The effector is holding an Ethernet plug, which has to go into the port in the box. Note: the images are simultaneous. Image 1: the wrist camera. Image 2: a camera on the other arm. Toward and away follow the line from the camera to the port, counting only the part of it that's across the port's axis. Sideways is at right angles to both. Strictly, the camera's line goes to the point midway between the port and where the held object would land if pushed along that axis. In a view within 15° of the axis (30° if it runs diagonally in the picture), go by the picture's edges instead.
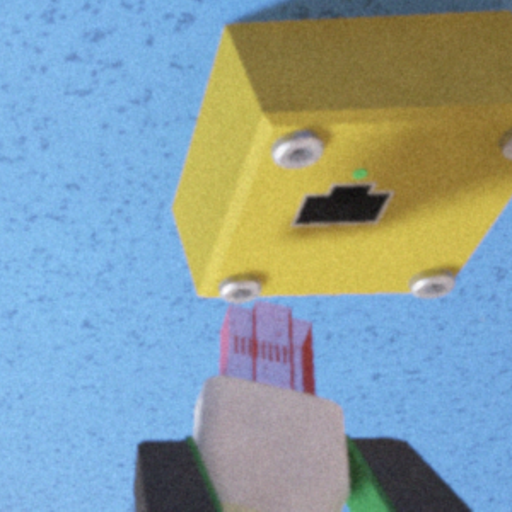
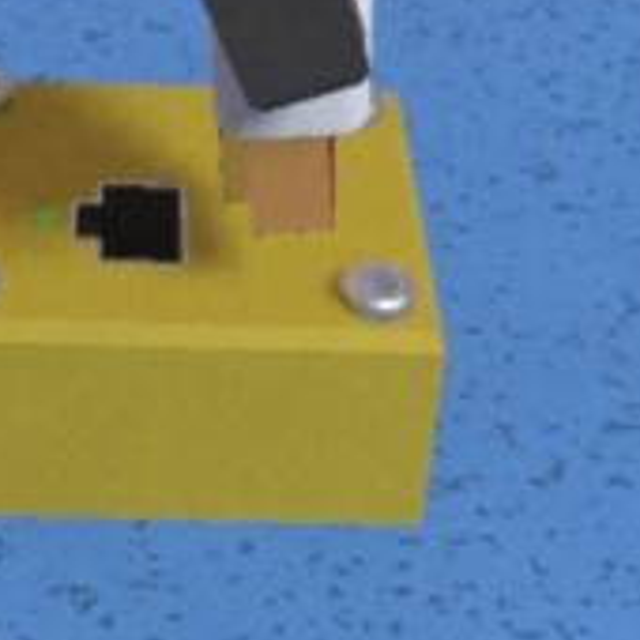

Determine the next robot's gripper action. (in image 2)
Swing the Ethernet plug's tail end 5° to the right and 18° further from the camera, pivoting on its leading end. Shift the Ethernet plug 12 mm to the left and 12 mm further from the camera. Then guide it straight in.
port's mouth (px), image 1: (341, 208)
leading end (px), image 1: (265, 325)
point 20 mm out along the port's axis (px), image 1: (393, 322)
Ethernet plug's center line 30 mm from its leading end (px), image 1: (267, 504)
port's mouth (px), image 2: (141, 223)
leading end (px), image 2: (289, 179)
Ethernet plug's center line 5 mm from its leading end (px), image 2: (288, 138)
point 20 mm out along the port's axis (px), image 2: (149, 25)
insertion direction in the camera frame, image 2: [-0.04, 0.79, 0.61]
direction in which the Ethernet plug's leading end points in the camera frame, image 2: [0.06, 0.57, 0.82]
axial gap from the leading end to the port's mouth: 13 mm
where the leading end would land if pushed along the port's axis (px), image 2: (277, 309)
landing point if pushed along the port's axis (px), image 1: (240, 255)
